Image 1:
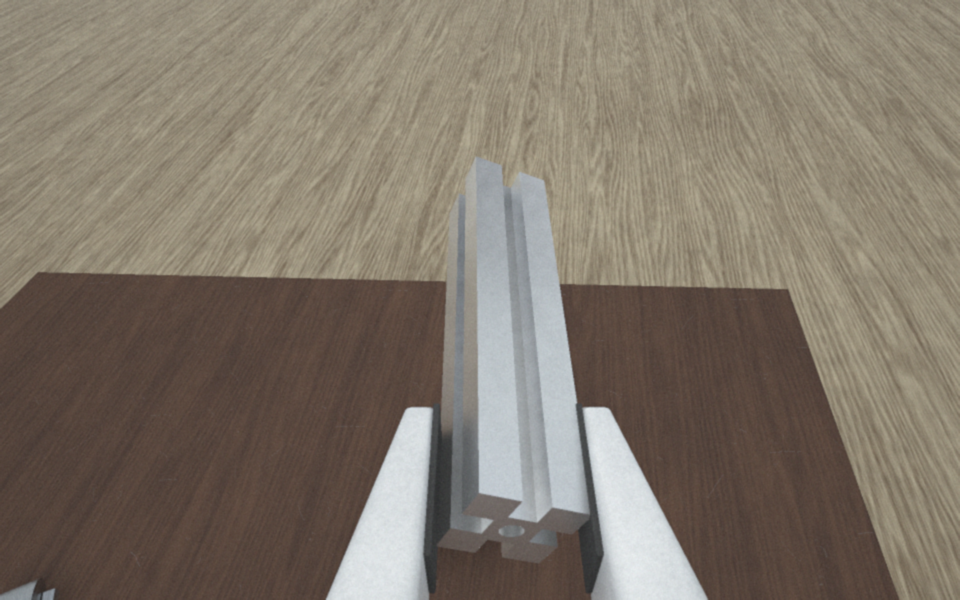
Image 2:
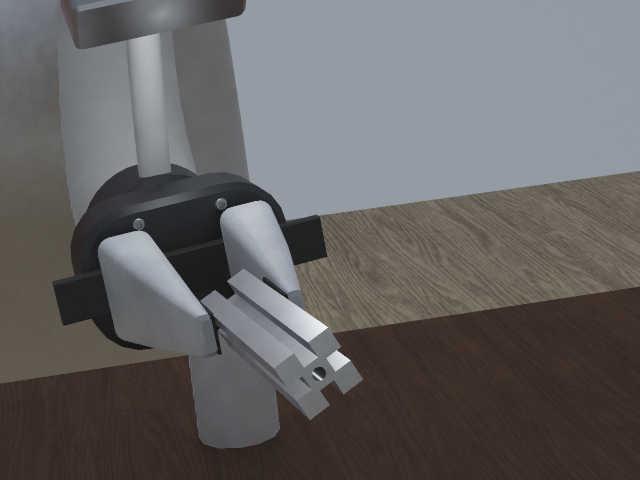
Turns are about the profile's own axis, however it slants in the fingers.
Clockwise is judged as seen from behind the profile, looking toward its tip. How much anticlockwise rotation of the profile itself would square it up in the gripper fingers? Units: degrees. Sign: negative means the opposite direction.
22
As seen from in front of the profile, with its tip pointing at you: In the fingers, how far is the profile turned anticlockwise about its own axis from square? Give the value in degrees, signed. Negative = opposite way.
22
